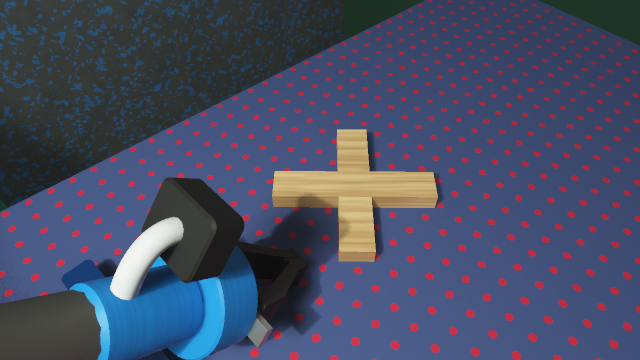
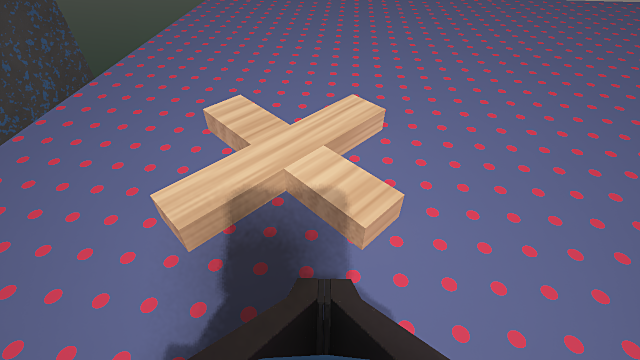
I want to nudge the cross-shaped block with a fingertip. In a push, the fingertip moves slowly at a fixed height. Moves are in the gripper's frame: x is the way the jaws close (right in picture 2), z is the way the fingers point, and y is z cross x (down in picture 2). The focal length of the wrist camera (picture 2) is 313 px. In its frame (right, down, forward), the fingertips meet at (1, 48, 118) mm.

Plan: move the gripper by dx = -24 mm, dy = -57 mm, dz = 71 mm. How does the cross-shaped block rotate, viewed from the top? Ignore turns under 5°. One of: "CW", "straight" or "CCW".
straight

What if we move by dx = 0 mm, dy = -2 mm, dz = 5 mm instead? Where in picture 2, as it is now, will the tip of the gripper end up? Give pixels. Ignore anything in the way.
(323, 296)
